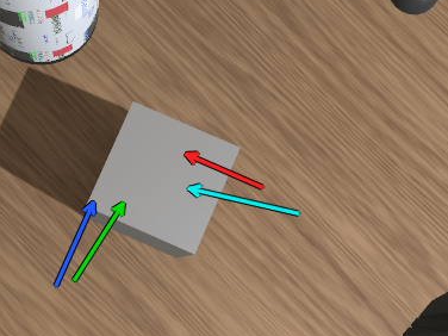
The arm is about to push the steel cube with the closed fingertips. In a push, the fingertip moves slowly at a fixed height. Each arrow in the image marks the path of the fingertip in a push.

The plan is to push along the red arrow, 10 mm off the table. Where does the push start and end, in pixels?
From (261, 187) to (186, 154)

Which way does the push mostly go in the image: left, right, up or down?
left

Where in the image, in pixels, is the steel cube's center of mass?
(156, 186)

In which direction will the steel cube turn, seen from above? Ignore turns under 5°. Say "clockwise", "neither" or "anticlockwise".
anticlockwise
